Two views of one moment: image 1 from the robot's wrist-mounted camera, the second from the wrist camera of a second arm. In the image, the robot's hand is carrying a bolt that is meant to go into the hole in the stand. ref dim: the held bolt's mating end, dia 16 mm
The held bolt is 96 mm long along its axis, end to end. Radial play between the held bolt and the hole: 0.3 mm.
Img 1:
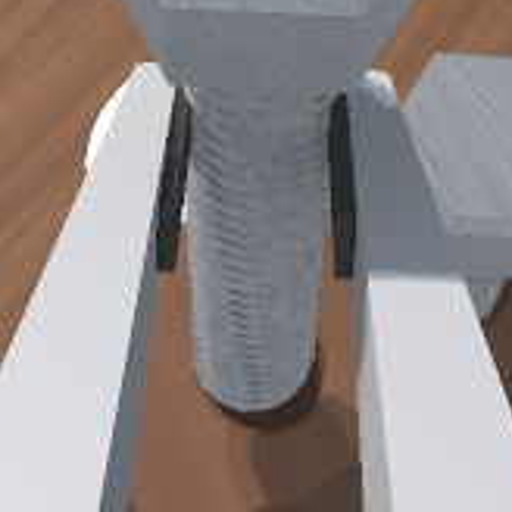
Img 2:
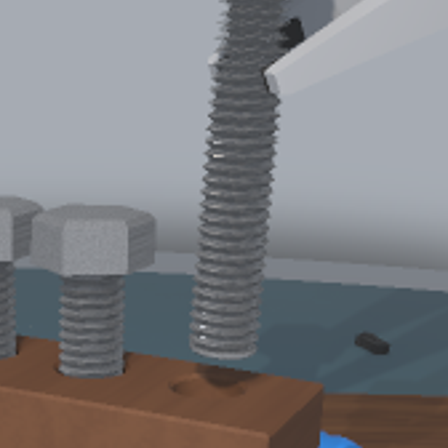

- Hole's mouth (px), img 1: (265, 362)
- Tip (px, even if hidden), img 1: (252, 350)
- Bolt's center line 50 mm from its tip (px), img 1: (259, 158)
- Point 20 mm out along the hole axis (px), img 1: (276, 300)
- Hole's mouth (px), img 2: (208, 385)
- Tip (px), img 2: (222, 349)
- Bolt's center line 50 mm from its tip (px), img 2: (242, 129)
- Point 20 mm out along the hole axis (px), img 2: (212, 301)
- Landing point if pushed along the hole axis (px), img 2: (220, 387)
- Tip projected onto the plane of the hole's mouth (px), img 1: (248, 376)
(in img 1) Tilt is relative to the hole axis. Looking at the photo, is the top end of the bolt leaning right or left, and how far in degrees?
Left, 2.6°
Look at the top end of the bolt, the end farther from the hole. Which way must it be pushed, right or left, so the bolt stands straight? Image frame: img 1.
Right
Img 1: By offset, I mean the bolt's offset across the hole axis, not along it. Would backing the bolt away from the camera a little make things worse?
No
